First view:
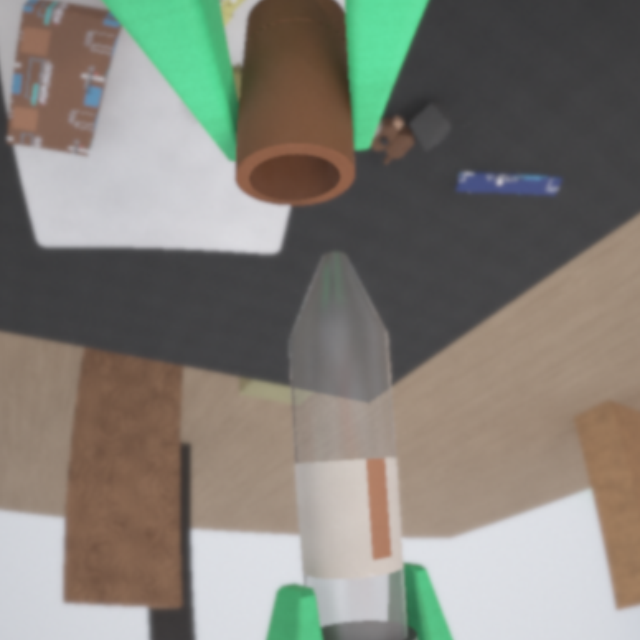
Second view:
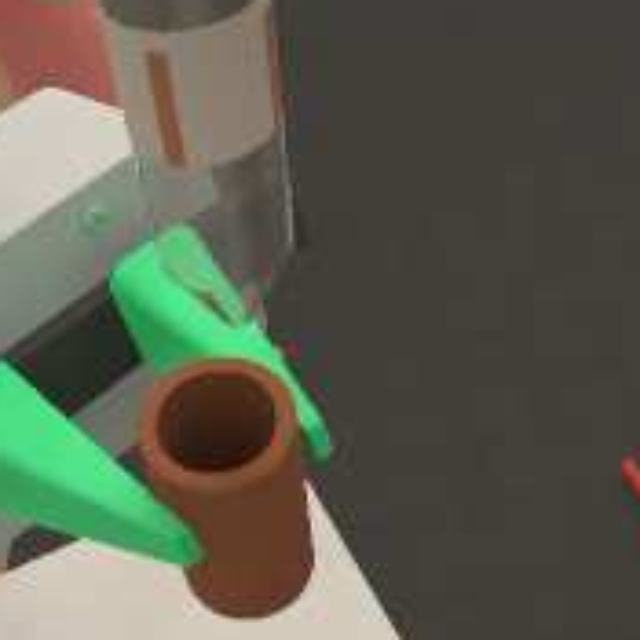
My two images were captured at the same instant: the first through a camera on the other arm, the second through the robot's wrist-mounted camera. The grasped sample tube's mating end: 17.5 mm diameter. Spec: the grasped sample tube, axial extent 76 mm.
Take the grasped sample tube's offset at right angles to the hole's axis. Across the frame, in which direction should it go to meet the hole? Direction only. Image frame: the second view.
left

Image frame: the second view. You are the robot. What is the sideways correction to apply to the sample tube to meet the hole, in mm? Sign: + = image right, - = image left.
-6.0 mm

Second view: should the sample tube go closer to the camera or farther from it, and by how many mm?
closer to the camera, 4.2 mm

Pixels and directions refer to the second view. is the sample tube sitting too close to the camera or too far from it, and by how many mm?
too far from the camera, 4.2 mm

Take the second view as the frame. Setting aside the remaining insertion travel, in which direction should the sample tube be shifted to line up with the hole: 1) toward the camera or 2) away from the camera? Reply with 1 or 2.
1
